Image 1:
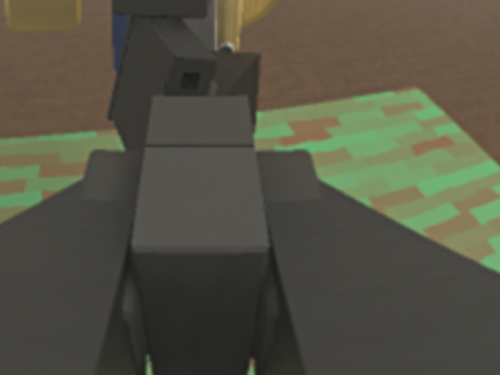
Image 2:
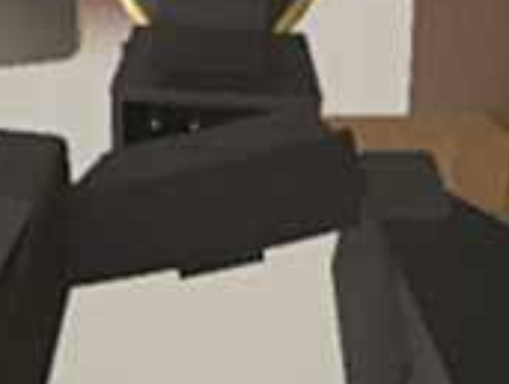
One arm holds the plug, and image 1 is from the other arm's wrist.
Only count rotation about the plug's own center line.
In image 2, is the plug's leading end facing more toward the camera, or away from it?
away
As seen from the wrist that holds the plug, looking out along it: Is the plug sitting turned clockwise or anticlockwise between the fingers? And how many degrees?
17 degrees anticlockwise
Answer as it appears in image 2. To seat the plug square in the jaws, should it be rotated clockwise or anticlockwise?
clockwise
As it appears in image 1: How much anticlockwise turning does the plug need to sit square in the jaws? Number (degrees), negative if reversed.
17
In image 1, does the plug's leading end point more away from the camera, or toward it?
toward
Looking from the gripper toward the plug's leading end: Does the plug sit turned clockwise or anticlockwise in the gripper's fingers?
anticlockwise
